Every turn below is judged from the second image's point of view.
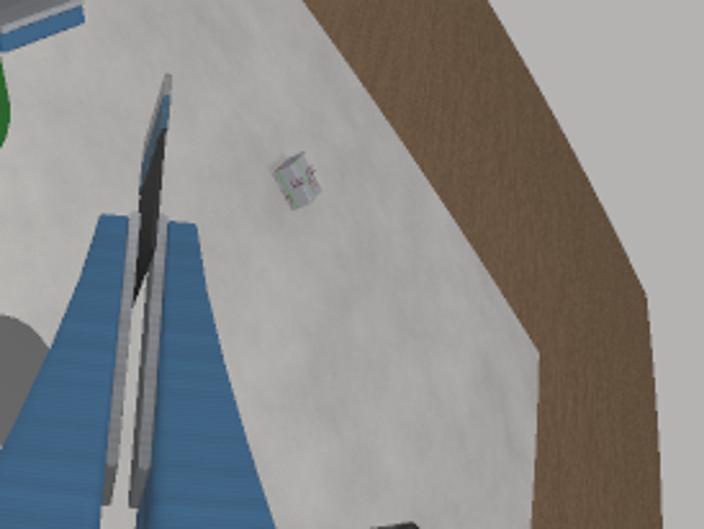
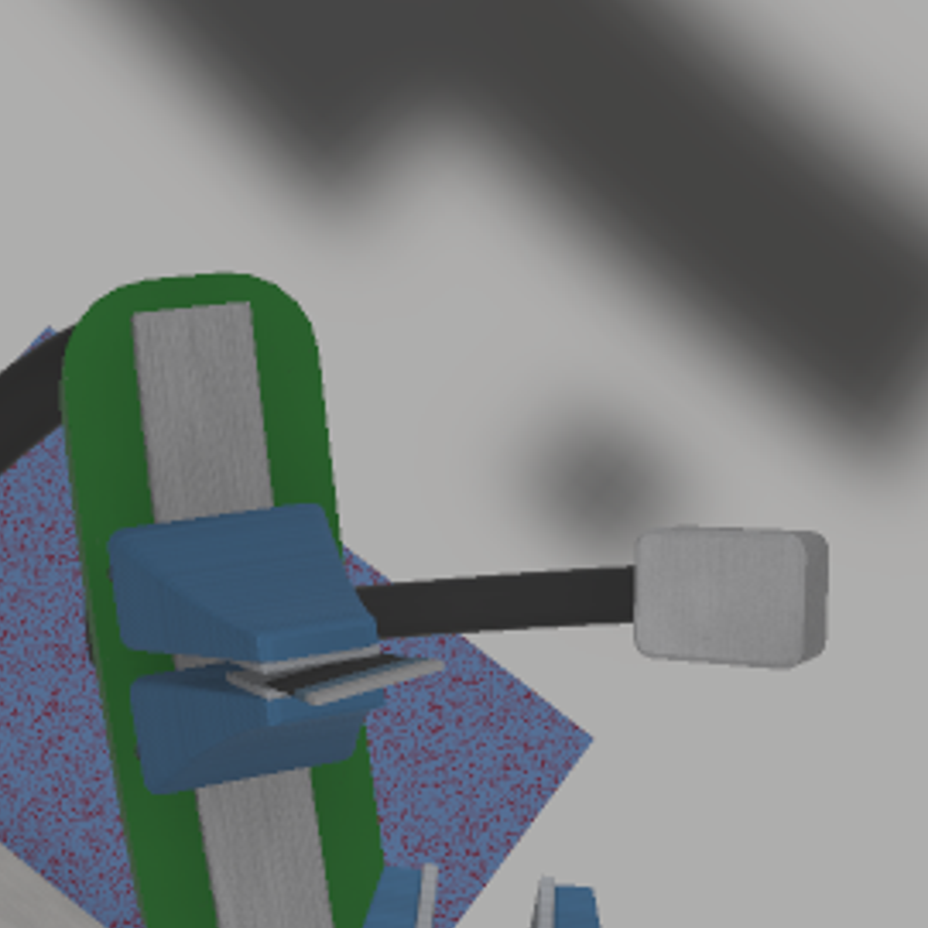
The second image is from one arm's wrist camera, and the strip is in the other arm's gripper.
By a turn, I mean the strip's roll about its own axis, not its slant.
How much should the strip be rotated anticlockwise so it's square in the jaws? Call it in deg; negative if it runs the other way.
-6.2
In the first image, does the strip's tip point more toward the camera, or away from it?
away
